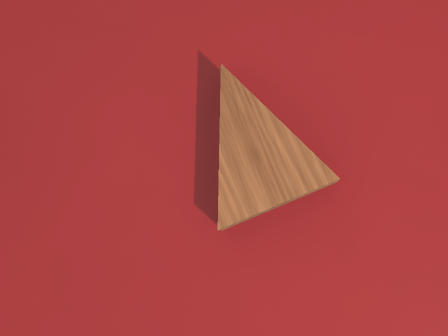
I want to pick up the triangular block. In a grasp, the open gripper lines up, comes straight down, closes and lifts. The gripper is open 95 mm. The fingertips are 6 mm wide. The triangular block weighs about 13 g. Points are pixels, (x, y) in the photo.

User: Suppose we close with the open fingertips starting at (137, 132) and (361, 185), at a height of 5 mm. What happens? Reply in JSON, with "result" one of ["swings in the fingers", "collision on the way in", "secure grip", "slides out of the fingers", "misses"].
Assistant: {"result": "secure grip"}
